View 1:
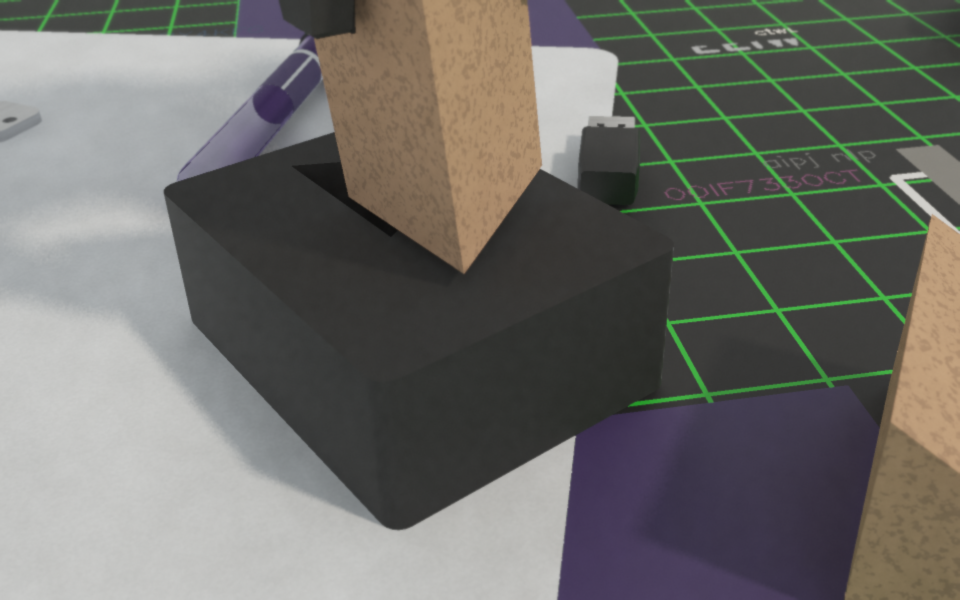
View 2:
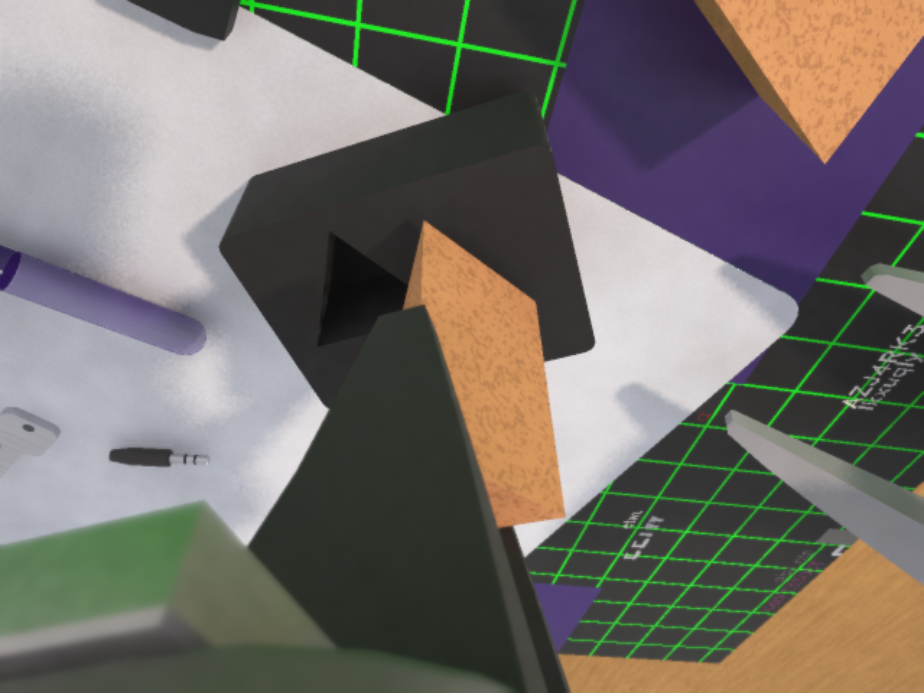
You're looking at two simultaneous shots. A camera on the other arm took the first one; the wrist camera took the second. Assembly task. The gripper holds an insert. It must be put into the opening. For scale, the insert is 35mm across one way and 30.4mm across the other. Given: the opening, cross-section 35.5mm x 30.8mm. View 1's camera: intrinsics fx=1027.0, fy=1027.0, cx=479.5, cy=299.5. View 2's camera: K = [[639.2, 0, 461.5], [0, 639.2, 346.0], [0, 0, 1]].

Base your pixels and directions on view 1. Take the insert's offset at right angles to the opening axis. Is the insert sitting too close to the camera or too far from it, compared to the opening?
Too close
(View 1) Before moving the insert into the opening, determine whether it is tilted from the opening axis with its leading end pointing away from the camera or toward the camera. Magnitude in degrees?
away, 1 degree
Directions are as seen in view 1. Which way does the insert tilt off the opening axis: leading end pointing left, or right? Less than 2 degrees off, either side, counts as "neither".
right
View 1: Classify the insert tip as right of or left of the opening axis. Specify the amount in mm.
right, 11.5 mm
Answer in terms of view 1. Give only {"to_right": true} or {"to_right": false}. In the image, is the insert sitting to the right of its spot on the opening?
{"to_right": true}
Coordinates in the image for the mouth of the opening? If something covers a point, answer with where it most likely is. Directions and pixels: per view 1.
(385, 182)
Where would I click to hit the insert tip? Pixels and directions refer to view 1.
(451, 208)
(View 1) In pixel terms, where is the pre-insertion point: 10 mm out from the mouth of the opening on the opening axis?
(380, 133)
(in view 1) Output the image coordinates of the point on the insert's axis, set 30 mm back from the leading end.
(425, 41)
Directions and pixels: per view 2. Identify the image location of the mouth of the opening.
(365, 300)
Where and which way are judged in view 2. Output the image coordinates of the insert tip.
(452, 288)
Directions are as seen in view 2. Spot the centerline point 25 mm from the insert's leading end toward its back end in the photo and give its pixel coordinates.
(453, 370)
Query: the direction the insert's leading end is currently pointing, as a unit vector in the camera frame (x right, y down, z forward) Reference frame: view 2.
[-0.02, -0.74, 0.67]
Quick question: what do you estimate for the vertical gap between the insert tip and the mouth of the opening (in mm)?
3.8 mm
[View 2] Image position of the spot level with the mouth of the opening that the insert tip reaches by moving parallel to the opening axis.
(452, 278)
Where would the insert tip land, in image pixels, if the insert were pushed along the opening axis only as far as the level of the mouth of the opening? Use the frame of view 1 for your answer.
(452, 228)
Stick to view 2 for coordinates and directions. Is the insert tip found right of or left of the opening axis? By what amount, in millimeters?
right, 20.3 mm
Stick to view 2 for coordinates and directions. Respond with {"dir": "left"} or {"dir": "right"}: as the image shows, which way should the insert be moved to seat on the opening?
{"dir": "left"}
